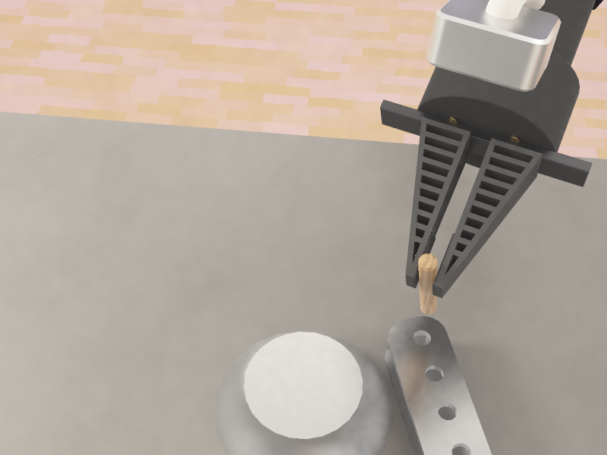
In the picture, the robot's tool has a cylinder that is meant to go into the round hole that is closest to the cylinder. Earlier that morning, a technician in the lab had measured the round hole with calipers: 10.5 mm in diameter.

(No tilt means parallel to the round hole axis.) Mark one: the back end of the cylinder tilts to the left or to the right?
left
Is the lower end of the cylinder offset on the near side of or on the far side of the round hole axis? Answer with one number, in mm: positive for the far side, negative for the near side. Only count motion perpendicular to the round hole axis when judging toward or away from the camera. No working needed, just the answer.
3.2
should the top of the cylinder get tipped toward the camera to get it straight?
no
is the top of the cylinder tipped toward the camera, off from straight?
yes
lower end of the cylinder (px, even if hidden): [428, 307]
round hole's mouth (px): [421, 337]
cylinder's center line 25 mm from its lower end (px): [428, 294]
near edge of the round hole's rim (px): [420, 345]
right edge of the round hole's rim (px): [430, 339]
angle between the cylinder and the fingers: 90.0 degrees
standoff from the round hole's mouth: 28.8 mm
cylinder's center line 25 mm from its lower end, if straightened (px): [433, 282]
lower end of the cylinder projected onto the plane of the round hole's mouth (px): [423, 333]
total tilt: 18.2 degrees
